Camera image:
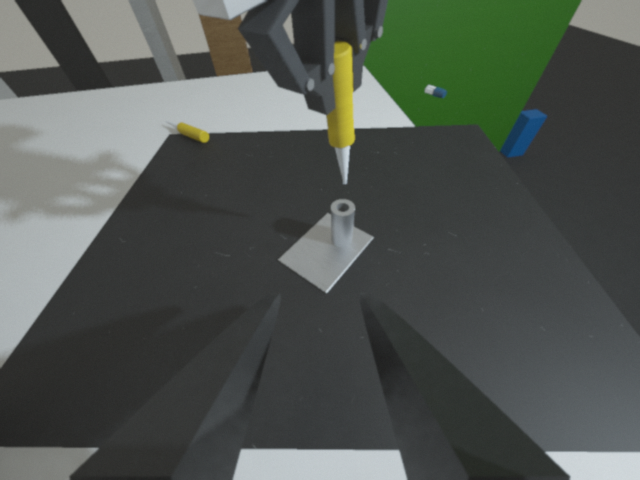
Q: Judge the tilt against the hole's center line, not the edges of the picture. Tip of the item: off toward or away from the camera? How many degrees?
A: Away, 7°
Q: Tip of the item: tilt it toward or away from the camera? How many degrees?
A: Toward, 7°
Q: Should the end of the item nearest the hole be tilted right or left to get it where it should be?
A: left
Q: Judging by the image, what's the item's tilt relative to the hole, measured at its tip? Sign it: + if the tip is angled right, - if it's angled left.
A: 5°
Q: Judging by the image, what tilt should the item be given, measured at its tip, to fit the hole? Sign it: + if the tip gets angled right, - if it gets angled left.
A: -5°
